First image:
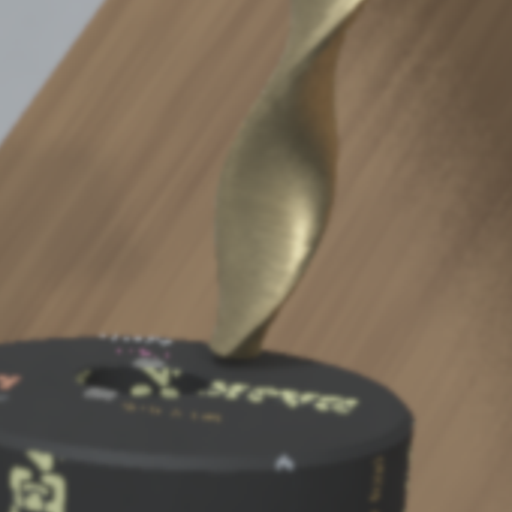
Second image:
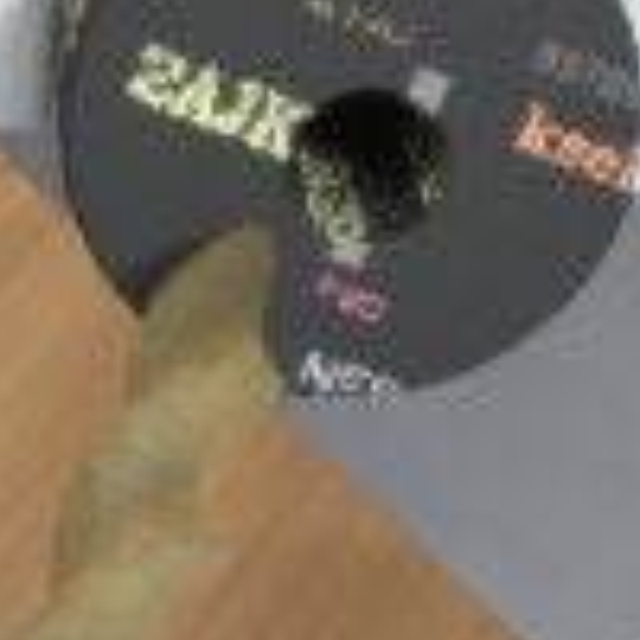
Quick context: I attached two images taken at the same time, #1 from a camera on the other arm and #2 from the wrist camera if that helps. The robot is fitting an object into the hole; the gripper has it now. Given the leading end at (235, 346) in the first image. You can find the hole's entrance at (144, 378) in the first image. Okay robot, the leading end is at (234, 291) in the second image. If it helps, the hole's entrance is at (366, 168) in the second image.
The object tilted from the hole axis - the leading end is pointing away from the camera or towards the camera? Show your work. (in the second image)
Leading end at (234, 291)
30 mm back along its center line: (163, 487)
If it were straight, that would be at (263, 500)
The difference has a component of 29.2 px towards the camera
At about 17.09 px/mm, that's 29.2 / 17.09 = 1.7 mm
Its tail end leans asin(1.7 / 30) = 3° that way, so its leading end points away from the camera
=> Away

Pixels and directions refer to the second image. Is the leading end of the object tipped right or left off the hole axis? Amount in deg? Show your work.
Leading end at (234, 291)
30 mm back along its center line: (163, 487)
If it were straight, that would be at (263, 500)
The difference has a component of 95.7 px left
At about 18.87 px/mm, that's 95.7 / 18.87 = 5.1 mm
Its tail end leans asin(5.1 / 30) = 10° that way, so its leading end points right
=> 10° right

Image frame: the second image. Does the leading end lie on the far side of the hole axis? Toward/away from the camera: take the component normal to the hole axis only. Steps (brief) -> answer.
The second image: leading end at (234, 291), hole at (366, 168)
The first image: leading end at (235, 346), hole at (144, 378)
Let g be the gap along the axis, d the offset away from the second image's camera, and s the offset to the right in the second image
s ≈ -9.7 mm
In the second image it looks 5.1 mm out along the axis: 0.34 g + 0.94 d + 0.08 s = 5.1
In the first image it looks 2.9 mm out along the axis: 0.97 g + 0.22 d - 0.07 s = 2.9
Solving: g = 0.9 mm, d = 5.9 mm
=> Yes

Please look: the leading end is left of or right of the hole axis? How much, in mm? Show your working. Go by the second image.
Leading end at (234, 291), hole at (366, 168)
Gap along the axis ≈ 1.0 mm
Pushed straight in, it lands at (233, 285)
Its miss has a component of 154.9 px left
Scale that way ≈ 16.02 px/mm
Offset = 154.9 / 16.02 = 9.7 mm
=> 9.7 mm left
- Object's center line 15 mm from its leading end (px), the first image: (283, 165)
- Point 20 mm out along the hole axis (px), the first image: (159, 106)
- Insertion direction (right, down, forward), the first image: [-0.05, 0.98, 0.20]
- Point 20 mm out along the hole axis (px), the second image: (401, 286)
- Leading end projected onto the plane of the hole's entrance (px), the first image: (234, 358)

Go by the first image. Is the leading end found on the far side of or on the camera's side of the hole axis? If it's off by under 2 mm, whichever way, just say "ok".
Far side

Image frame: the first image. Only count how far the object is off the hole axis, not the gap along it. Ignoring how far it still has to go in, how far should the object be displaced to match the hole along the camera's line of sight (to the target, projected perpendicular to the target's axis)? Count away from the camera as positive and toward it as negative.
-8.9 mm

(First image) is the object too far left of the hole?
no

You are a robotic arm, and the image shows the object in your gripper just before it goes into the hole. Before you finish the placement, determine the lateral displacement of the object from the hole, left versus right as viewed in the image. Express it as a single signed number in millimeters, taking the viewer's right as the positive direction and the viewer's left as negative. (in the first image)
+6.9 mm

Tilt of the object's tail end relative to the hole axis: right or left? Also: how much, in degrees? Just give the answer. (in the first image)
10° right

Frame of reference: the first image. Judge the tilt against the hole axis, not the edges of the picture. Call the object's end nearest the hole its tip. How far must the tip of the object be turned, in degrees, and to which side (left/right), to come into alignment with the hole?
10 degrees, right
